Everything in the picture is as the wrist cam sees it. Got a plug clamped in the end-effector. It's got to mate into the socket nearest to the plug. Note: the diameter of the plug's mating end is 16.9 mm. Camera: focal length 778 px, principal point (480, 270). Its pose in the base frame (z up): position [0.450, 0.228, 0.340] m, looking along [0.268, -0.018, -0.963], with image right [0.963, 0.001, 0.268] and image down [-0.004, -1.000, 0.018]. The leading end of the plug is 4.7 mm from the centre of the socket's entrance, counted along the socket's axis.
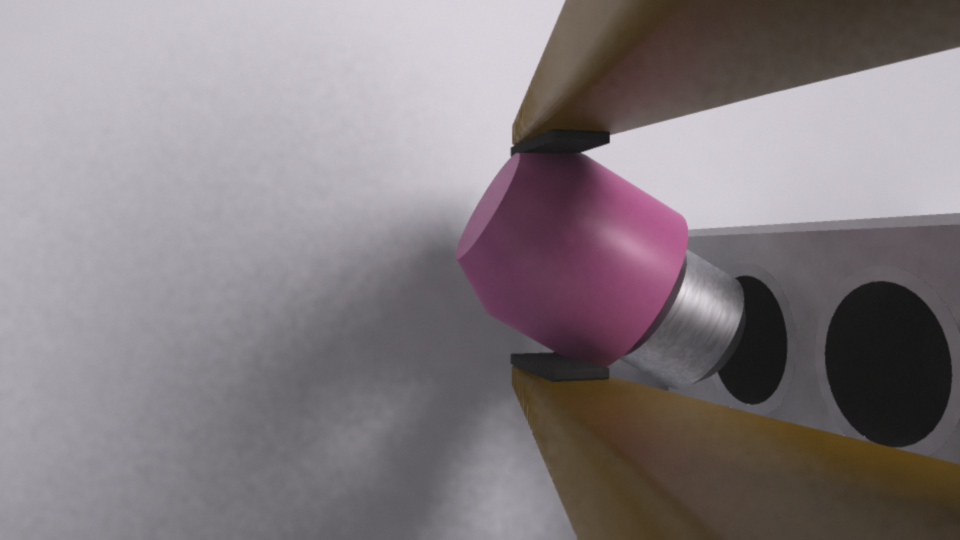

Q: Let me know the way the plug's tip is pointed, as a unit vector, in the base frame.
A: [0.87, -0.49, 0.06]

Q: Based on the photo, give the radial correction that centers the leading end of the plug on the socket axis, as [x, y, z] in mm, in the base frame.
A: [0.0, 0.0, 0.2]

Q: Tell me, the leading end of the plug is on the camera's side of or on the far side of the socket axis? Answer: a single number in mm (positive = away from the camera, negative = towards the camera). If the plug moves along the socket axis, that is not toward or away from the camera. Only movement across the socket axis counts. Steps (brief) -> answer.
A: Tip at (714, 340), socket at (746, 339)
Gap along the axis ≈ 4.7 mm
Pushed straight in, it lands at (745, 339)
Its miss has a component of 0.7 px away from the camera
Scale that way ≈ 4.38 px/mm
Offset = 0.7 / 4.38 = 0.2 mm
Final answer: 0.2

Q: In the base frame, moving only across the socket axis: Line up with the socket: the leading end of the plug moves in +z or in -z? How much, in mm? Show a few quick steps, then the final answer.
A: Move down in the image ≈ 0.0 mm, along [0.00, -0.99, 0.12]
Move away from the camera ≈ -0.2 mm, along [0.00, -0.12, -0.99]
z: 0.0 × 0.12 + -0.2 × -0.99 = 0.2 mm
Final answer: +z, 0.2 mm

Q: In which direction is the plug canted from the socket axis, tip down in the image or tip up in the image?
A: down

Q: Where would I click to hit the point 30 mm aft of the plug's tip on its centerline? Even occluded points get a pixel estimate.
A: (526, 229)

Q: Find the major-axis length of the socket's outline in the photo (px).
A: 129 px

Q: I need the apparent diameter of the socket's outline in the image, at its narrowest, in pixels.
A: 76 px

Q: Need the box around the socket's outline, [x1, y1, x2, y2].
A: [710, 275, 787, 404]

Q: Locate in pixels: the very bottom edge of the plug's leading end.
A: (697, 380)

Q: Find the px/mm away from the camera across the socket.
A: 4.4

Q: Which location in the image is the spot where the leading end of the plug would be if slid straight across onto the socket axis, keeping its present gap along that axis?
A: (715, 340)

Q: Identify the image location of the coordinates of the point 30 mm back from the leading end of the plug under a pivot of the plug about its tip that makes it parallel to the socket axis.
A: (500, 347)
